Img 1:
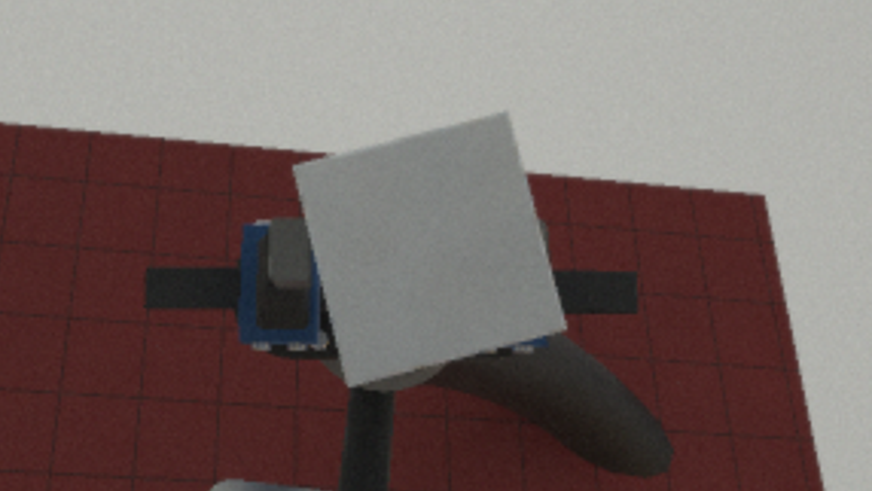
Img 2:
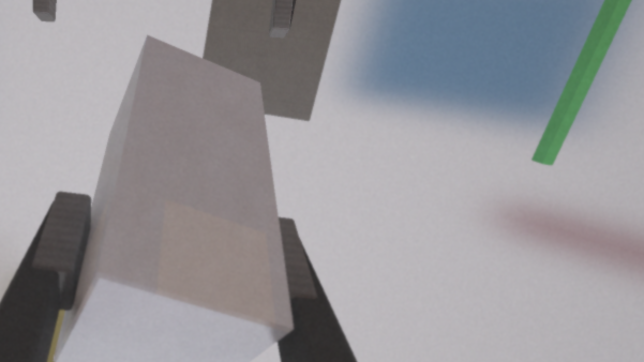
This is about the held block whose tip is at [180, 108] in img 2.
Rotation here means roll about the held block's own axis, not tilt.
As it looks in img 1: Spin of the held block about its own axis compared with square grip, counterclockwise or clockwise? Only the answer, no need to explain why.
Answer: counterclockwise
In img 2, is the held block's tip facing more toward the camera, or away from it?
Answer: away
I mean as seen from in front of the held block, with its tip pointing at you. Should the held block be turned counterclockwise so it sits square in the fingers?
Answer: no
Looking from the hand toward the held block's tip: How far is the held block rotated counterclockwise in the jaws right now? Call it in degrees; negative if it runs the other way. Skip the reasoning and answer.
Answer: -15
